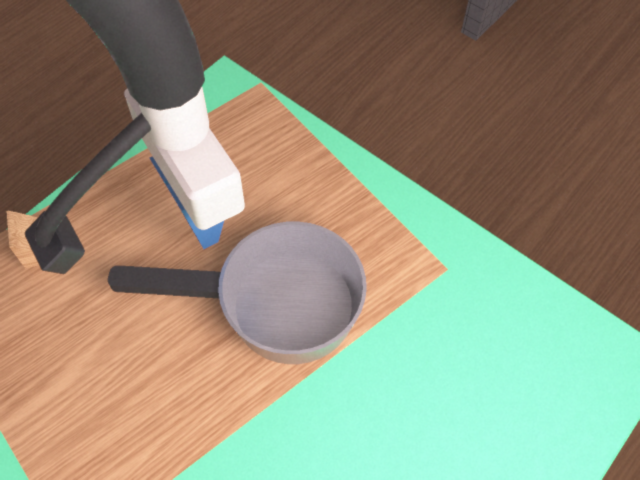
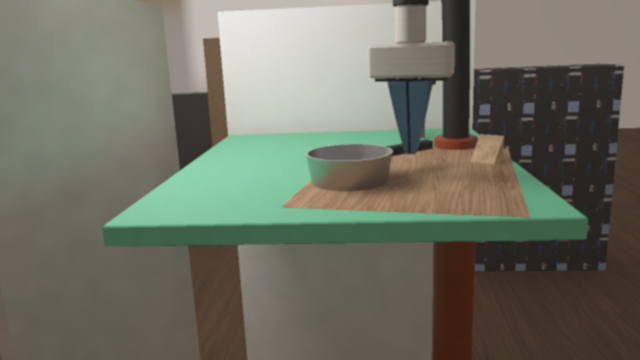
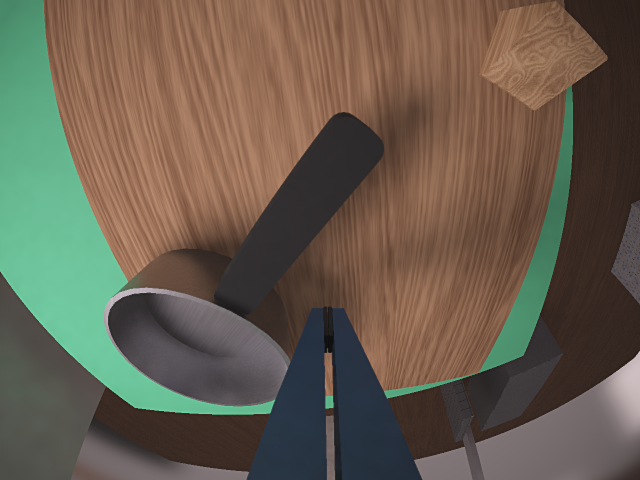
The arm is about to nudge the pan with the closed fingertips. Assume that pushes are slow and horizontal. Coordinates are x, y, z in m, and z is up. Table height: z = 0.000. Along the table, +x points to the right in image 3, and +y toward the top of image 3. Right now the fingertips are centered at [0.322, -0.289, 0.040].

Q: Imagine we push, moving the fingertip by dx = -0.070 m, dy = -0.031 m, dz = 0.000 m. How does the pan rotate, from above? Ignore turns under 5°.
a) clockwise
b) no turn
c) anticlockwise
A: b

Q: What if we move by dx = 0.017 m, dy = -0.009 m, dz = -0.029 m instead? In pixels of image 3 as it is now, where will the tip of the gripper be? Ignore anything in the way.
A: [352, 291]

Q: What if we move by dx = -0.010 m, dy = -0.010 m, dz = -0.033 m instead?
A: [311, 287]

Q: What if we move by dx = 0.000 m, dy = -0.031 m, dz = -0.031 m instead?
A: [325, 312]
